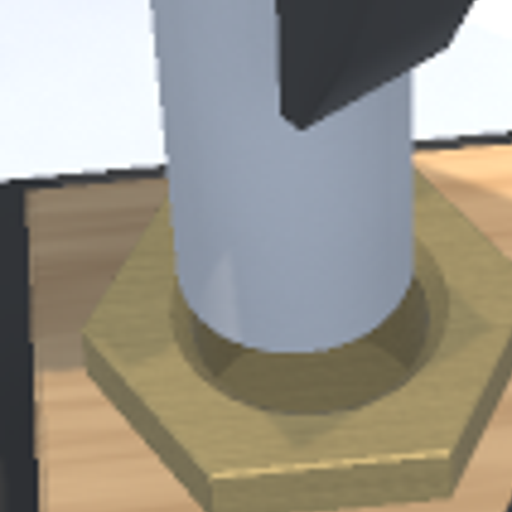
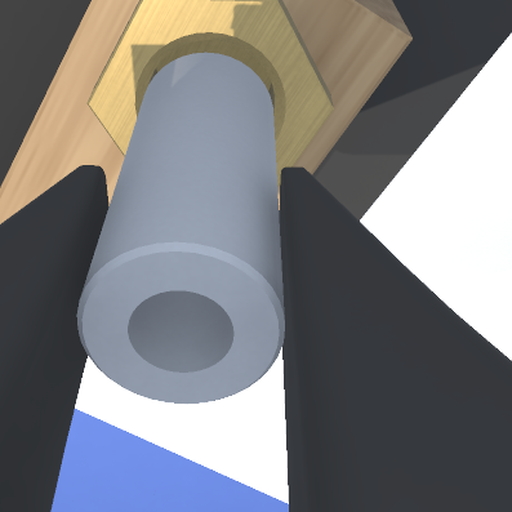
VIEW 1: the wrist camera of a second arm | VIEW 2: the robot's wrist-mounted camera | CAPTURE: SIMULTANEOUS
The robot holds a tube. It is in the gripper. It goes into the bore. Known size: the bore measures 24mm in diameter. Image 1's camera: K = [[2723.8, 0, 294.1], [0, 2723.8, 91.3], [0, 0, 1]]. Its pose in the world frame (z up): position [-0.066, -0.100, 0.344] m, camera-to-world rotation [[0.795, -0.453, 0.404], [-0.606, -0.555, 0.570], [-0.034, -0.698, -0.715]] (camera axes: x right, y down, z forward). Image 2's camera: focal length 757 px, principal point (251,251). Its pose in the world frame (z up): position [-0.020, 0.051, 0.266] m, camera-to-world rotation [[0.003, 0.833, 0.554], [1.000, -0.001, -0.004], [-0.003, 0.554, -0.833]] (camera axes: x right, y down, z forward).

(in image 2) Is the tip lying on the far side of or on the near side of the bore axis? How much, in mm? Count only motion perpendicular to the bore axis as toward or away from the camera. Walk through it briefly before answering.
Image 2: tip at (207,116), bore at (210,107)
Image 1: tip at (295,260), bore at (309,304)
Let g be the gap along the axis, d the offset away from image 2's camera, and s the offset to the right in image 2
s ≈ -0.3 mm
In image 2 it looks 1.7 mm out along the axis: 0.39 g + 0.92 d = 1.7
In image 1 it looks 4.4 mm out along the axis: 0.64 g + 0.35 d + 0.68 s = 4.4
Solving: g = 8.0 mm, d = -1.6 mm
Answer: Near side, 1.6 mm
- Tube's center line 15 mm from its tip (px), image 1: (289,156)
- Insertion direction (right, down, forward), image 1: [0.03, 0.70, 0.72]
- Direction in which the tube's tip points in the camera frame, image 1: [0.03, 0.70, 0.72]
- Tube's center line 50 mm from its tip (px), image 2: (187,284)
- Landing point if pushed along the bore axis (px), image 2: (210,99)
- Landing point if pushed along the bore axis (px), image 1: (297,311)

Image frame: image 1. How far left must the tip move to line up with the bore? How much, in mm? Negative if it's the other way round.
-1.2

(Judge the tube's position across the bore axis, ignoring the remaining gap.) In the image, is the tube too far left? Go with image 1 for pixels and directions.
Yes
